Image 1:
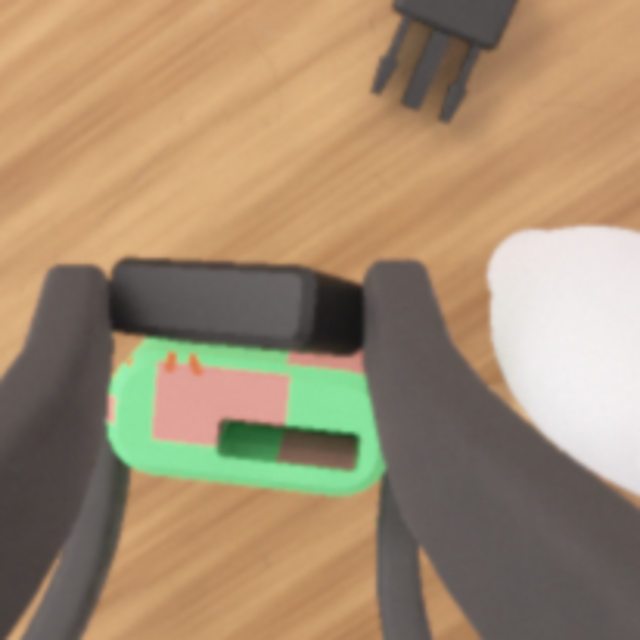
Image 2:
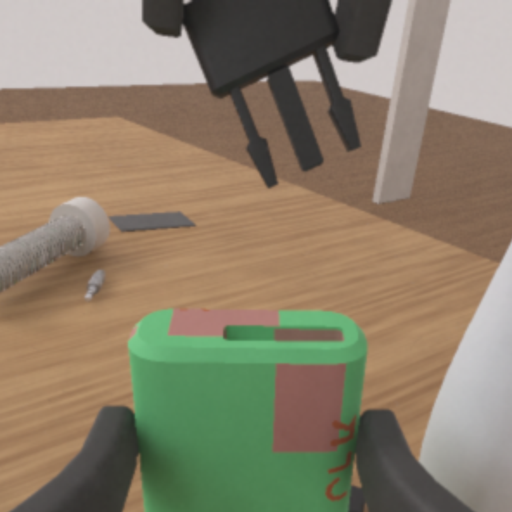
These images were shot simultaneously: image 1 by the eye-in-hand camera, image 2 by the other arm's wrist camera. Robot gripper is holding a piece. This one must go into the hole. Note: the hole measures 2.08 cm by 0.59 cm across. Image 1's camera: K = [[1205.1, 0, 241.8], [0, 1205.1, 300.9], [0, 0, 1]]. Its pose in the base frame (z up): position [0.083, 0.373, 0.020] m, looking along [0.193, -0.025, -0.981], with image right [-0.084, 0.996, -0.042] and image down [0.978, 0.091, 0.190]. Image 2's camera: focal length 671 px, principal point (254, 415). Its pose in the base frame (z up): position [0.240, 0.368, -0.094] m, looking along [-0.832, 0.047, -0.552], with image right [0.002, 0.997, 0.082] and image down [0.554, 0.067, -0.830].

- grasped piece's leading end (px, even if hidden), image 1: (335, 328)
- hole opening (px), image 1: (287, 445)
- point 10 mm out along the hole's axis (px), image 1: (282, 466)
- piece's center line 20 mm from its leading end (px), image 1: (258, 311)
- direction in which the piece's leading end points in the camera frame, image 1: [0.48, 0.11, 0.87]
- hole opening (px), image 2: (283, 333)
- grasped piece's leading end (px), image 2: (313, 168)
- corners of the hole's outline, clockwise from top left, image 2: (223, 325), (342, 326), (346, 342), (222, 340)
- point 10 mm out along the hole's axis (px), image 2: (286, 278)
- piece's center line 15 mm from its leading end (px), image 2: (281, 84)
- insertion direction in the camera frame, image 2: [-0.02, 0.84, 0.55]
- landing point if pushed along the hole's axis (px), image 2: (306, 283)
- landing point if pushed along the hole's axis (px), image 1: (340, 296)

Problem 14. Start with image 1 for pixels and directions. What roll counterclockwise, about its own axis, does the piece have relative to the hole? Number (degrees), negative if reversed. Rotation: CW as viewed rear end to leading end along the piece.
3

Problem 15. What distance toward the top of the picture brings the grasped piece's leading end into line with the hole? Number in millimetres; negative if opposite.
-22

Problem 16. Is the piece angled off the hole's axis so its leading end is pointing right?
yes

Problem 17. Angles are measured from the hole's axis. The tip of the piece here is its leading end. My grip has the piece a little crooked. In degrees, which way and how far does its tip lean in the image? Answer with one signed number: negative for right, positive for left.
-23°

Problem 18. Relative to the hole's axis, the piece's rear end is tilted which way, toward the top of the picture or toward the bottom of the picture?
up

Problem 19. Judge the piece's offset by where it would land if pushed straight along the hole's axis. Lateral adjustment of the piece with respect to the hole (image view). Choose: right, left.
Left

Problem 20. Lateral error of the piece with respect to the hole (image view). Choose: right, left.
Right

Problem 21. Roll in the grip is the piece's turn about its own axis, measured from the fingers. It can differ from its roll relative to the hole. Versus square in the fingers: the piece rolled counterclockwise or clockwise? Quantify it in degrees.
8 degrees clockwise
